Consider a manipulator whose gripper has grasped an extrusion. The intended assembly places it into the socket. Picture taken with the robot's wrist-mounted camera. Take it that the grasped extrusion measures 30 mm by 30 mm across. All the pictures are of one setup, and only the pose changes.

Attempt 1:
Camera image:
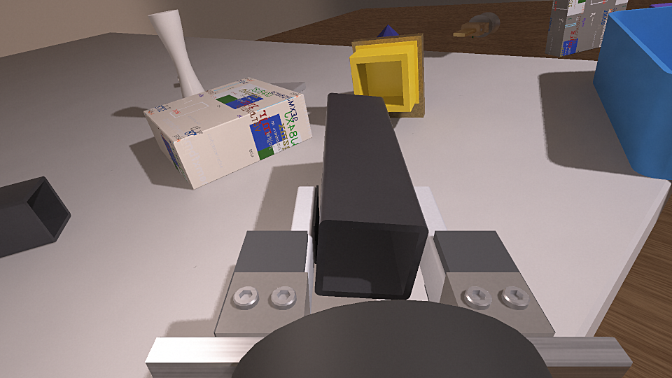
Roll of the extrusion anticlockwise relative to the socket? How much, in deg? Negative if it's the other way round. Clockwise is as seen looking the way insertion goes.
-14
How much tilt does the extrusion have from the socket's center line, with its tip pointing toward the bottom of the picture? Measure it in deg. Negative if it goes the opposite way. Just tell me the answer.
3
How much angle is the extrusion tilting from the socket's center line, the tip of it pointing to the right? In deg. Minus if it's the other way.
-20
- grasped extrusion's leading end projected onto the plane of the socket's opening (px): [380, 84]

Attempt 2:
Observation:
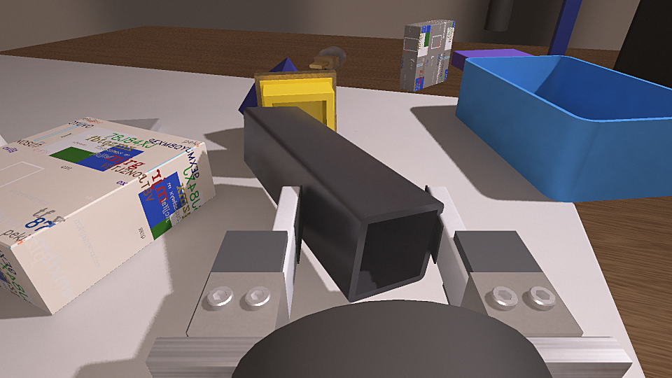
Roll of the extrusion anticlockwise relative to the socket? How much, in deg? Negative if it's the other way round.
-8
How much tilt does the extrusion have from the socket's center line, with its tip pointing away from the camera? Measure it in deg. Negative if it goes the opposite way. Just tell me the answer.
1
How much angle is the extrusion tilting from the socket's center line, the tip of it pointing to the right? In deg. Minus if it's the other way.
-20
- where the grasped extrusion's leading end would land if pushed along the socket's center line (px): [271, 122]

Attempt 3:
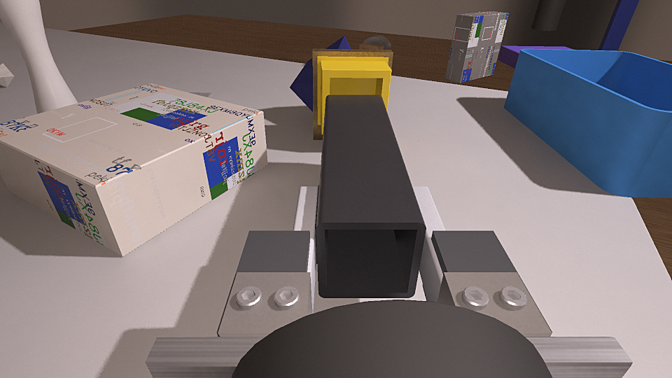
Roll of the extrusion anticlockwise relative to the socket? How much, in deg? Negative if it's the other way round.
1
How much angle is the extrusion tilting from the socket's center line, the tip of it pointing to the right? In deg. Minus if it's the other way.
4
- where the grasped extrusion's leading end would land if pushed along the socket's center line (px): [349, 109]

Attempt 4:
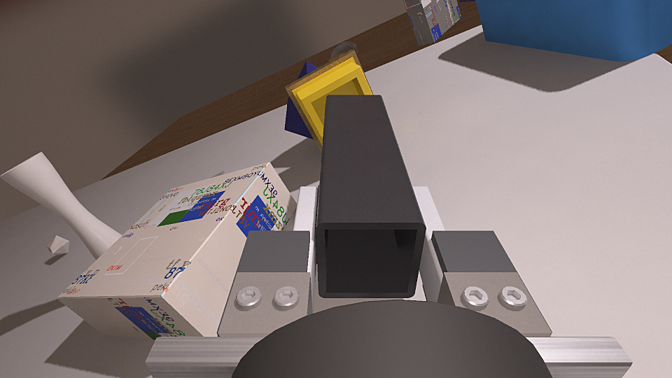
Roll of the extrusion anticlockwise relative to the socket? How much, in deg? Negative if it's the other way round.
-26
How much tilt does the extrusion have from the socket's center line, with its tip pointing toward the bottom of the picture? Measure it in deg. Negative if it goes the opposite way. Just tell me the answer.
-7
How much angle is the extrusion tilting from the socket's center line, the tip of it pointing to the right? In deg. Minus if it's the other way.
11
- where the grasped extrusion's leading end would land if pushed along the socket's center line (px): [344, 112]

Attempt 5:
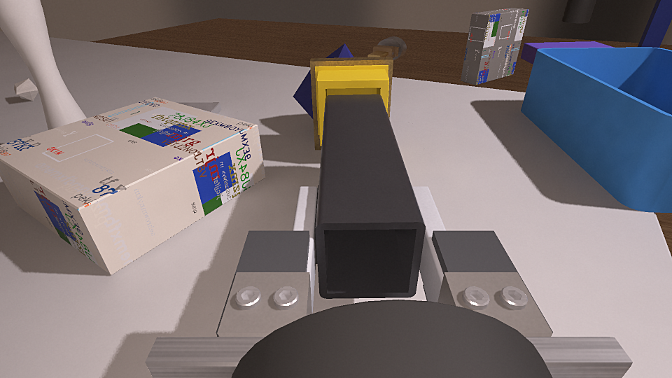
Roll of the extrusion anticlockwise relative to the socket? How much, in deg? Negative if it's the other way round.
0
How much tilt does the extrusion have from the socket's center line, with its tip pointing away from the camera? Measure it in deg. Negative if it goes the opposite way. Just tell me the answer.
0
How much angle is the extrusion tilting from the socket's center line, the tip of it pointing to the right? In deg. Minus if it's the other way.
0
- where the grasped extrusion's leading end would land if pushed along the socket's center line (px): [352, 114]

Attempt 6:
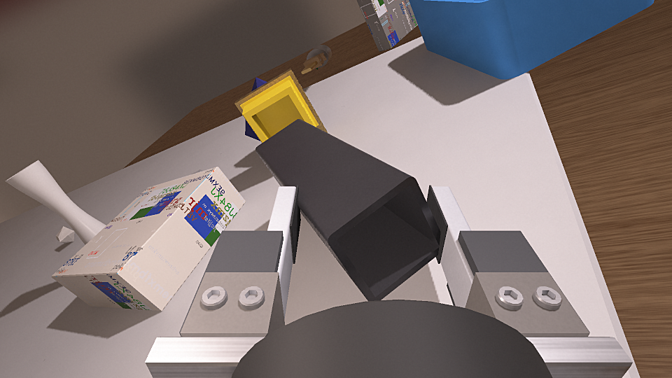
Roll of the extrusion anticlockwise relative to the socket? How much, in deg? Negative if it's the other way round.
0
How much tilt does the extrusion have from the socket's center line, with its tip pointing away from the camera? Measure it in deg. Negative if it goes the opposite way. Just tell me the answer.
6
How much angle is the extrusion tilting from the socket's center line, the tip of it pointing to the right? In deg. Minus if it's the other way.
-13
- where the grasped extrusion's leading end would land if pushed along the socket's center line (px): [286, 120]

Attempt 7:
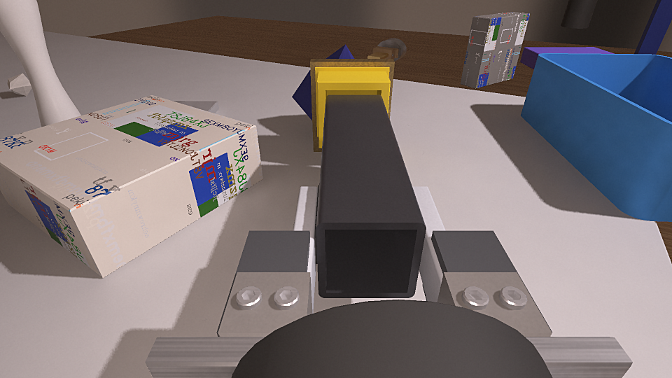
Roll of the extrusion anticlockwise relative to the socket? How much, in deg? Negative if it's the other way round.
0
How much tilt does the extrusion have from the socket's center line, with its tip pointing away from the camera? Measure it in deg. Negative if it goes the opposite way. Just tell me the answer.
0
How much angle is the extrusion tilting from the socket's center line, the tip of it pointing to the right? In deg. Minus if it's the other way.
0
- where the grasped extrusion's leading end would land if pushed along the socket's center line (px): [352, 116]
